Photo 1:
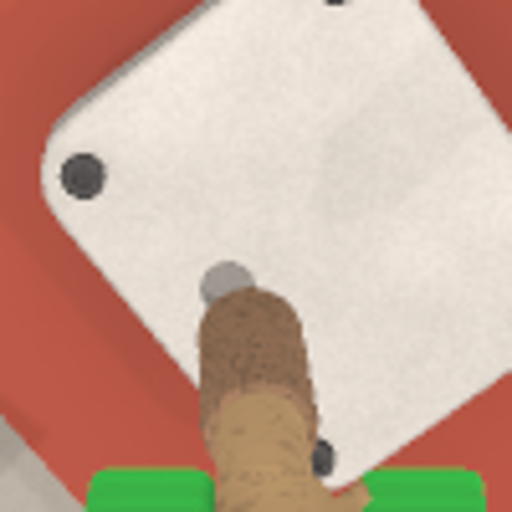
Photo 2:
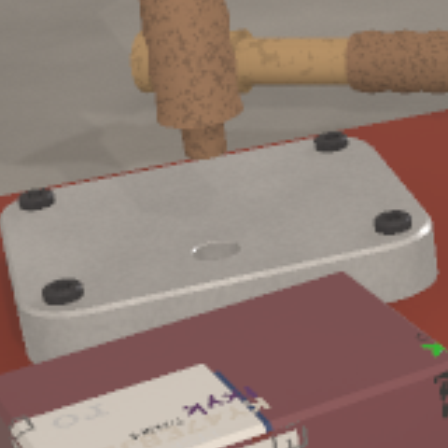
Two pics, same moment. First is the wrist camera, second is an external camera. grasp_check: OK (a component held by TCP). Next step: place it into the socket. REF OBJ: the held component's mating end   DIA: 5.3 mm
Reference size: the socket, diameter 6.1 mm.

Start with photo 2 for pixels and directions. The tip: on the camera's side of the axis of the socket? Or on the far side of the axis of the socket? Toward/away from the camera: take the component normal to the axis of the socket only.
Far side
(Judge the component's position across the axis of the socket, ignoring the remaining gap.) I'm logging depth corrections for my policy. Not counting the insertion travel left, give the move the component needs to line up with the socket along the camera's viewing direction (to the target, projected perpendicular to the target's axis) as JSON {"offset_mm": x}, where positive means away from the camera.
{"offset_mm": -1.8}
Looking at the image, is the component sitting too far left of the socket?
No
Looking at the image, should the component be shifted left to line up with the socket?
Yes
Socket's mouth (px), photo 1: [228, 288]
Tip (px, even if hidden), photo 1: [248, 322]
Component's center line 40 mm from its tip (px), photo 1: [265, 469]
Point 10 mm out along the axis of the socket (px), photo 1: [230, 317]
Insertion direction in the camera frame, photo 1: [-0.06, -0.41, 0.91]
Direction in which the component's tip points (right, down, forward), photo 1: [-0.06, -0.41, 0.91]
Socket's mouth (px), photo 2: [216, 250]
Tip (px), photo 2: [206, 152]
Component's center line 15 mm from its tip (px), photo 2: [188, 38]
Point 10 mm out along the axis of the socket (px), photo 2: [204, 177]
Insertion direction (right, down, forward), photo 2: [0.08, 0.93, 0.36]
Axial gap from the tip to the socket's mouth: 12.6 mm
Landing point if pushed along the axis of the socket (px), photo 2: [220, 244]
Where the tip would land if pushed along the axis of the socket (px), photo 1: [245, 285]
